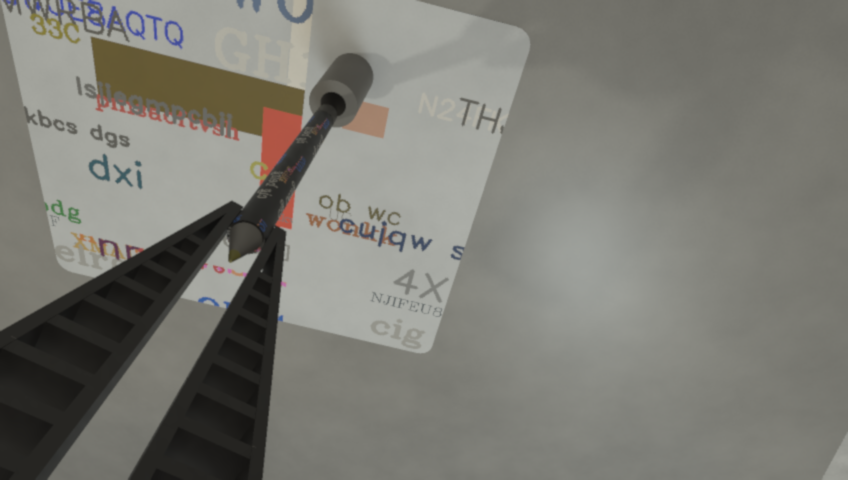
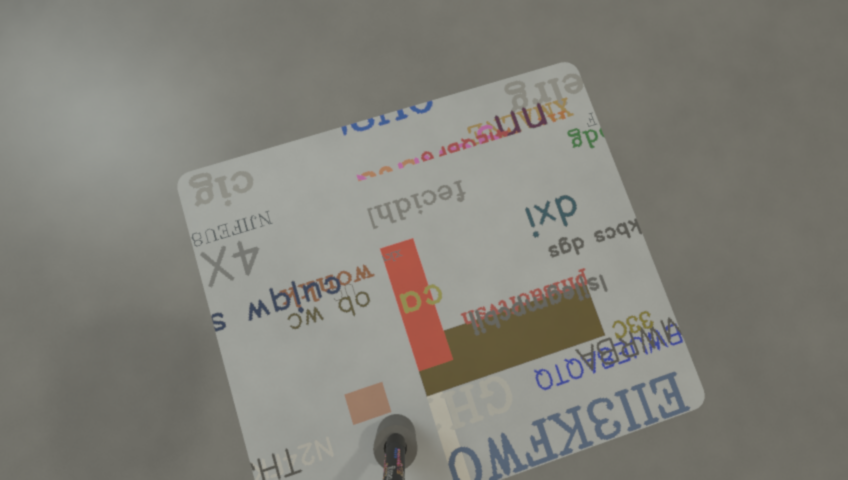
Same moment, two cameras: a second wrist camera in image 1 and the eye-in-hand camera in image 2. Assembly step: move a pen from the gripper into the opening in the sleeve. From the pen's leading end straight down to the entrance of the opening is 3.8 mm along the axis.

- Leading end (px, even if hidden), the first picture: (327,114)
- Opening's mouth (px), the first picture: (333,104)
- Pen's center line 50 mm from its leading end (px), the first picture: (305,146)
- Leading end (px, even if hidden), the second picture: (395,441)
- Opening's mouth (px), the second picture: (395,448)
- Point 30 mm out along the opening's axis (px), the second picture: (394,461)
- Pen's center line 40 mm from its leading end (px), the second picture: (393,477)
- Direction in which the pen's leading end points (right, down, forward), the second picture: [-0.03, -0.02, 1.00]
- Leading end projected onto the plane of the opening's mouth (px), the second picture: (396,440)
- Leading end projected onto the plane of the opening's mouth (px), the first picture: (329,111)
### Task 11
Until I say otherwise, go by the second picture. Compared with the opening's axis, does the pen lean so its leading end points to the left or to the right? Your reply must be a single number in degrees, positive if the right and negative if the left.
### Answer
+1
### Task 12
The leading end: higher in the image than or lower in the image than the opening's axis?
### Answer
Higher
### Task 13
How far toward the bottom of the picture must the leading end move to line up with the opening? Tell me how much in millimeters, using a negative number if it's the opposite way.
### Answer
+3.9
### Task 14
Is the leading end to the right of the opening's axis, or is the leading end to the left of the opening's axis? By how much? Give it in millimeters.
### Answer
Right, 0.3 mm
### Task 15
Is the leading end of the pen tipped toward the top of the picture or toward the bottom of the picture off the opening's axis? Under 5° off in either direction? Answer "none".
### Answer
Up
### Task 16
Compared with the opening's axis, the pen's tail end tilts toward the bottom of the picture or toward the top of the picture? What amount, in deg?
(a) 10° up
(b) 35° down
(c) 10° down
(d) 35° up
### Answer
c
